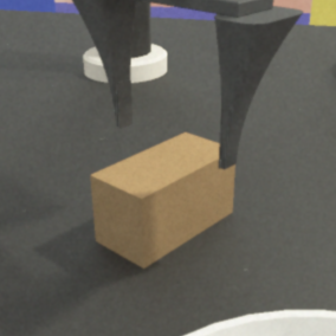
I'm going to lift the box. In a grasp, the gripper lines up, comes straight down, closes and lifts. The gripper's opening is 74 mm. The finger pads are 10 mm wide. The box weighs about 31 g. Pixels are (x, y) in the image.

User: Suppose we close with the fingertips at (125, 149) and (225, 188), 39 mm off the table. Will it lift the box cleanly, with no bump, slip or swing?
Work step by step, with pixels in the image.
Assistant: Way in: clear.
The fingers overlap it by 3 mm from their tips.
Width at the pads: 37 mm
Once gripped, the pads press on it head-on.
Weight: about 31 g
Center of mass: (166, 194), 2 mm horizontally from the middle of where it's gripped
The pads can hold that.
Answer: Yes.
